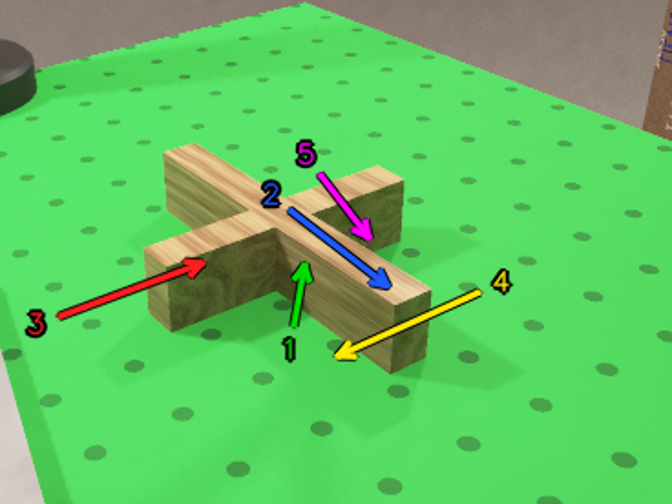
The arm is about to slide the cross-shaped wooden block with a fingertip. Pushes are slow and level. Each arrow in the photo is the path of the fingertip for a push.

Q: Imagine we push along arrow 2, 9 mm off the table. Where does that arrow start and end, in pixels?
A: From (290, 210) to (387, 285)

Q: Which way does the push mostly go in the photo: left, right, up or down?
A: right

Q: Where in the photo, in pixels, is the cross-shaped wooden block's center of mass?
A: (280, 244)

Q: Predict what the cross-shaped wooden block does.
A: It slides, and turns clockwise by about 45° (seen from above).
